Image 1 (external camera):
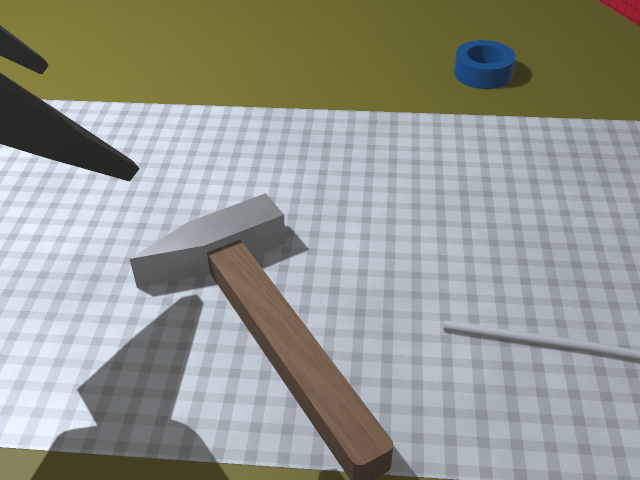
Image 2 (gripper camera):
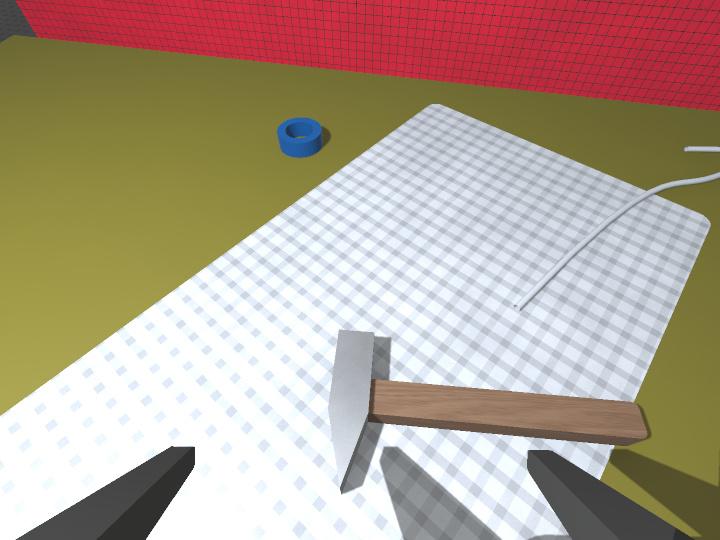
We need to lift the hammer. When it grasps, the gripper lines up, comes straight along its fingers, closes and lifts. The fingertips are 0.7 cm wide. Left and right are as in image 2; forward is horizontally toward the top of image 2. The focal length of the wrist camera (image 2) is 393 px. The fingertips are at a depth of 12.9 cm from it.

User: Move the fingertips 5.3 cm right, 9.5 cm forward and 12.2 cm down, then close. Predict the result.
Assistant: A finger hits the hammer on the way in.

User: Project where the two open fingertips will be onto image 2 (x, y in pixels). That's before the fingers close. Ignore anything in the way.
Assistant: [357, 351] and [508, 353]

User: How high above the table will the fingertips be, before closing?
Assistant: 1.8 cm

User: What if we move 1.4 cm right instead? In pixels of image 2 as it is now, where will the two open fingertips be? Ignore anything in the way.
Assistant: [238, 454] and [571, 458]

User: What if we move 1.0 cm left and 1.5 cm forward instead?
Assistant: [176, 407] and [486, 410]

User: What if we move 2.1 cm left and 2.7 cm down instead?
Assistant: [162, 471] and [447, 474]

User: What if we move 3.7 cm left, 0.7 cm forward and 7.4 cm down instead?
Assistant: [173, 473] and [396, 475]

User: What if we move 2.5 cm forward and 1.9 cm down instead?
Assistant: [226, 399] and [495, 401]

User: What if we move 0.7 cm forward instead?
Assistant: [200, 433] and [521, 436]

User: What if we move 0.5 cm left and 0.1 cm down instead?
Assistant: [181, 456] and [511, 459]
